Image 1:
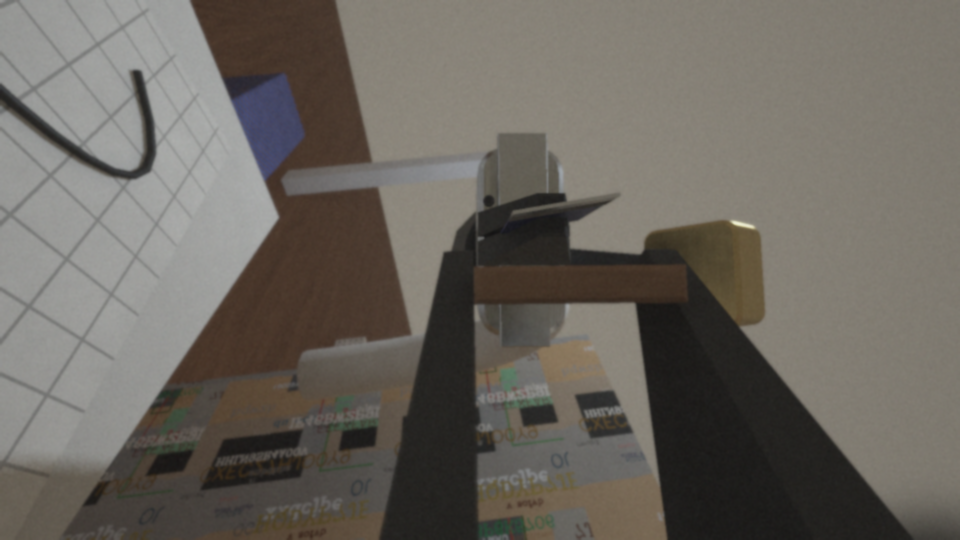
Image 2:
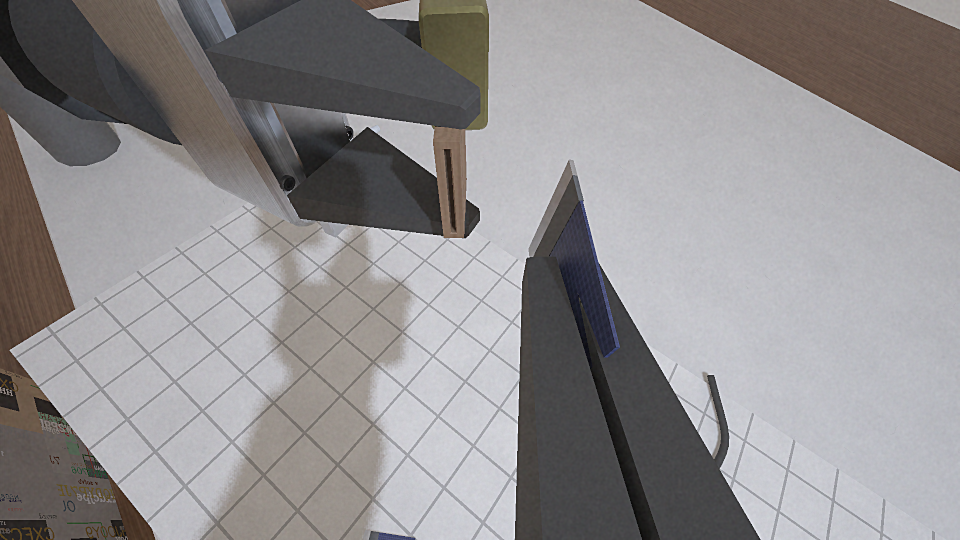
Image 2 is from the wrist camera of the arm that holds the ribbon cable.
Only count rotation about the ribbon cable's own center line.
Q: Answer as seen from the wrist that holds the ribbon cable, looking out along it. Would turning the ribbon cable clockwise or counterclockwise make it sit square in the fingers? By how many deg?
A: 10° counterclockwise
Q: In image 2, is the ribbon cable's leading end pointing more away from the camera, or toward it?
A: away
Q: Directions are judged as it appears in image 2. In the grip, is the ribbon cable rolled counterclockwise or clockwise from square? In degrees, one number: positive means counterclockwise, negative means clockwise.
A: -10
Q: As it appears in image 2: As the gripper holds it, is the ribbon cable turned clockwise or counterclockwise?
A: clockwise
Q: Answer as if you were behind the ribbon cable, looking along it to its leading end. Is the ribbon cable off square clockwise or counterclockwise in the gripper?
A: clockwise
